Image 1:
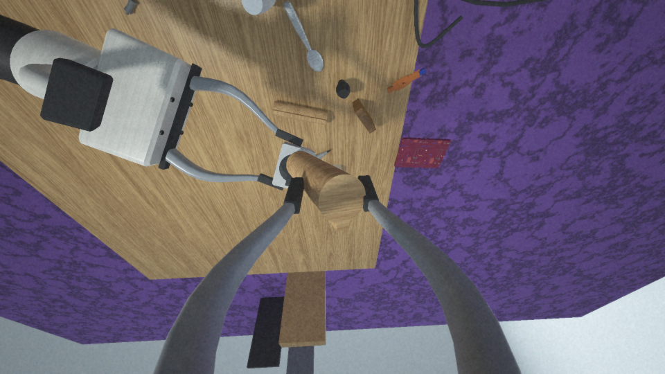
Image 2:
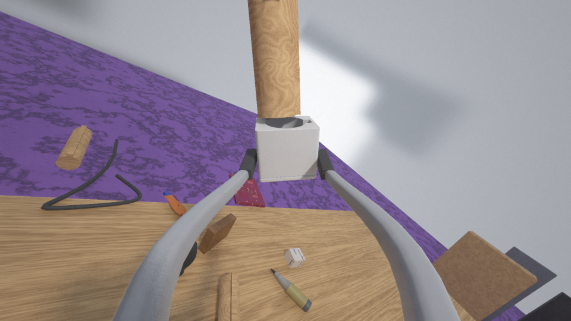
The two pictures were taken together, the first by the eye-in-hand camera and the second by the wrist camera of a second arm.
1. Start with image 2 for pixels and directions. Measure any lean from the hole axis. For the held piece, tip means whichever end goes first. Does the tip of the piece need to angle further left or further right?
Further left
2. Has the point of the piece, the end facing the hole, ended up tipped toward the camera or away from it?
Toward the camera
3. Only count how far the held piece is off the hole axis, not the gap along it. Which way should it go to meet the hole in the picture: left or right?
Right
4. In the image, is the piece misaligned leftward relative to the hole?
Yes
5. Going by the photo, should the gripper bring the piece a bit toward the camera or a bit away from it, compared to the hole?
A bit toward the camera, 4.4 mm.
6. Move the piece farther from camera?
No
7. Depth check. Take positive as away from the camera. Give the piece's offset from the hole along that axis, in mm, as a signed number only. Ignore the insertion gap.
+4.4
